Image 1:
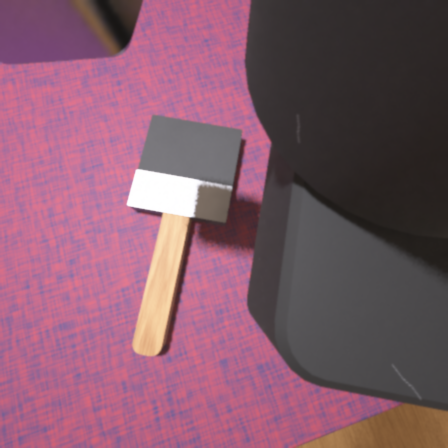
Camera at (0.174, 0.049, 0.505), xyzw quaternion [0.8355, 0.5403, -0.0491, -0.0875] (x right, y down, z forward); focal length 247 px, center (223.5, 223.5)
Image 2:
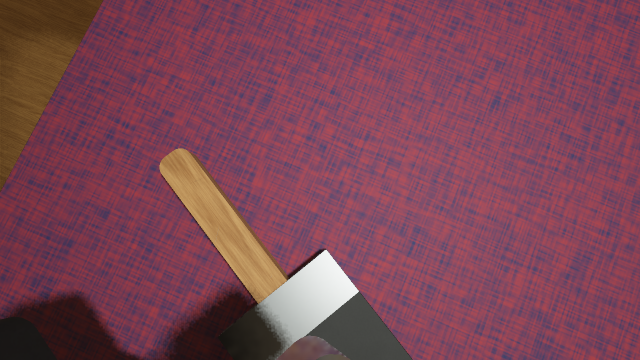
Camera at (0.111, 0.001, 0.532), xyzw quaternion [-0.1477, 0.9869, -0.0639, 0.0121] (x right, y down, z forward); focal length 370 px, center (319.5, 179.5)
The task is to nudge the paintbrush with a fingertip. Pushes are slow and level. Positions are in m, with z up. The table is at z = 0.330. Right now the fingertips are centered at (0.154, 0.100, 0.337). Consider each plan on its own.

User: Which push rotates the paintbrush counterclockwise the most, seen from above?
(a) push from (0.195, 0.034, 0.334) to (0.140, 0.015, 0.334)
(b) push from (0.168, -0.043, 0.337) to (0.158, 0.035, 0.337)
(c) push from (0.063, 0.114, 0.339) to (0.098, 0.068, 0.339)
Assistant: (b)
